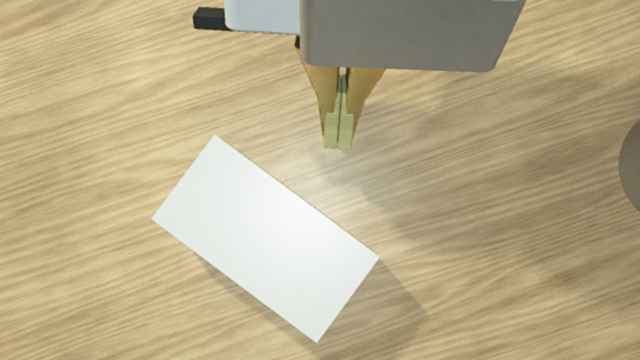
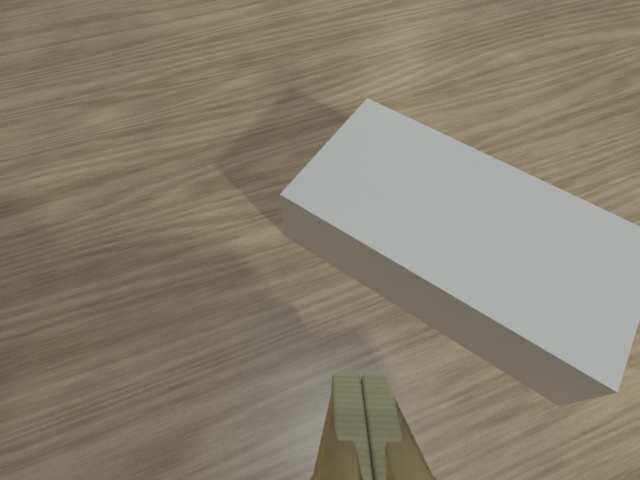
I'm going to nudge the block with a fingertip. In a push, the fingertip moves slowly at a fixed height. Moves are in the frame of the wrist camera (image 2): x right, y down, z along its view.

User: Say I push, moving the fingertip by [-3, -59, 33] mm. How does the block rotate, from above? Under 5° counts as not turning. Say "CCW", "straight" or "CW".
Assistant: CW

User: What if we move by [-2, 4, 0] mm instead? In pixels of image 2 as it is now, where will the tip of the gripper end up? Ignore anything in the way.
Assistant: [349, 423]

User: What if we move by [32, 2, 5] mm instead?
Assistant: [482, 405]

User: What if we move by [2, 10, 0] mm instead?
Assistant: [369, 446]

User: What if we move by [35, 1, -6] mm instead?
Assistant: [519, 421]
